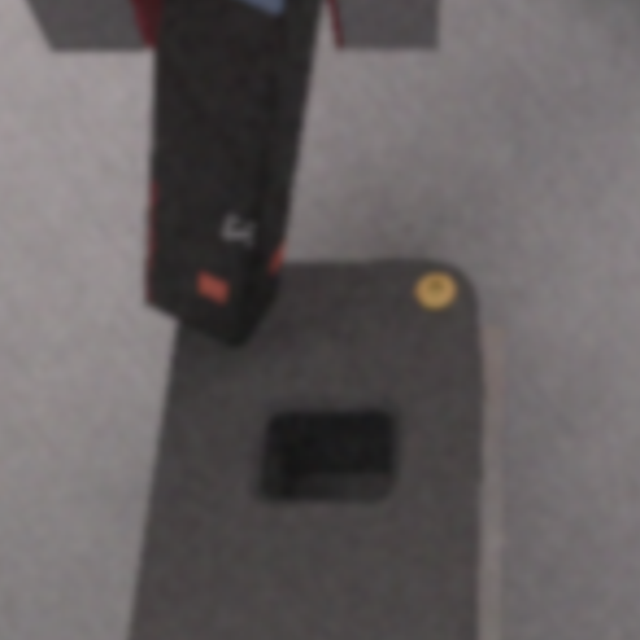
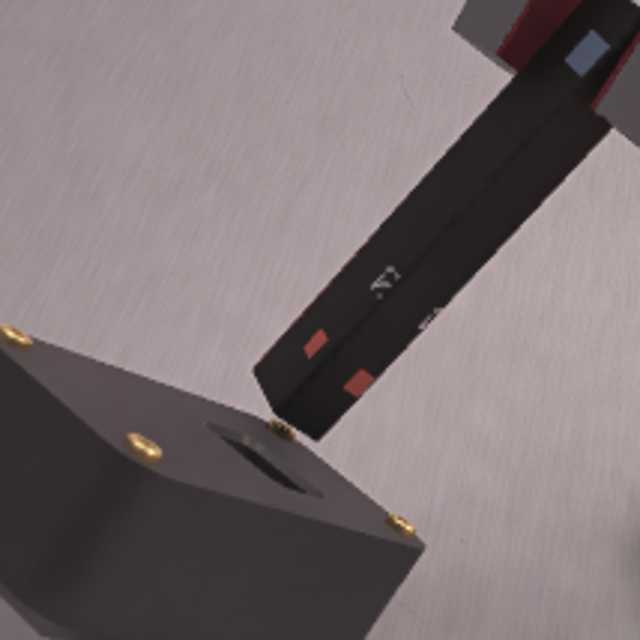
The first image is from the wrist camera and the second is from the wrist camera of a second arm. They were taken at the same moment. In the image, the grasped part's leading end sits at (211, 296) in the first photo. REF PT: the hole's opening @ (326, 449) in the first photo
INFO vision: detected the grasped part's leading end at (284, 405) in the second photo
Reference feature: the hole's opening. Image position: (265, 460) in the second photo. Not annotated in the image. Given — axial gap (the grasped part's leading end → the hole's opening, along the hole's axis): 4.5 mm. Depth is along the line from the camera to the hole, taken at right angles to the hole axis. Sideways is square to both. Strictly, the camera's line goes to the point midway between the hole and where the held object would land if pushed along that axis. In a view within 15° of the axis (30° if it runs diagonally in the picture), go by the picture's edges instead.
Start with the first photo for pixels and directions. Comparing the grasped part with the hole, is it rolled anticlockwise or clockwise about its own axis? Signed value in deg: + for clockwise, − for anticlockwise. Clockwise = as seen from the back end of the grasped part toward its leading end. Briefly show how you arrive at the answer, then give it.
Across its leading end, its midline runs from (160, 272) to (262, 320)
Matched to the hole, that would run from (152, 290) to (269, 301)
So it's rolled about 23° clockwise
Answer: +23
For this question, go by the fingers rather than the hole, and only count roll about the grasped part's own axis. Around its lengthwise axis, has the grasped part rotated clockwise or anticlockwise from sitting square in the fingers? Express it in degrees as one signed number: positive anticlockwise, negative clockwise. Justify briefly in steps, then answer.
Across its leading end, its midline runs from (160, 272) to (262, 320)
Square in the fingers, that would run from (152, 290) to (269, 301)
So it's rolled about 23° clockwise
Answer: -23
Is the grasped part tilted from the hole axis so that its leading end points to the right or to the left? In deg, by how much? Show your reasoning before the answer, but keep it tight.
Leading end at (211, 296)
50 mm back along its center line: (236, 45)
If it were straight, that would be at (132, 43)
The difference has a component of 99.6 px to the right
At about 10.06 px/mm, that's 99.6 / 10.06 = 9.9 mm
Its back end leans asin(9.9 / 50) = 11° that way, so its leading end points to the left
Answer: Left, 11 degrees
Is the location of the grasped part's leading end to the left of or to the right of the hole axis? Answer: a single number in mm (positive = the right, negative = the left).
-8.3
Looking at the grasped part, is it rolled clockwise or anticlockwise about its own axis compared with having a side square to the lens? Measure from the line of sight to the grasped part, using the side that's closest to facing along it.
Clockwise
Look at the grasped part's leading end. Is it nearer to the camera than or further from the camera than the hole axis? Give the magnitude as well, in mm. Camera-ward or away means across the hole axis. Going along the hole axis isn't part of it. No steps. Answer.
Further, 23.0 mm
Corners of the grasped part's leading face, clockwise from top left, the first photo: (182, 241), (282, 289), (241, 352), (138, 303)
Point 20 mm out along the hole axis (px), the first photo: (307, 370)
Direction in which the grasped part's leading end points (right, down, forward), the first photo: [-0.26, 0.61, 0.75]
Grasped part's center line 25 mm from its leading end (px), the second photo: (394, 285)
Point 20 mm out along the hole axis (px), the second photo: (341, 340)
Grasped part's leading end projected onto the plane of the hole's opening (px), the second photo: (269, 429)
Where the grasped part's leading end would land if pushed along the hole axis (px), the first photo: (217, 314)
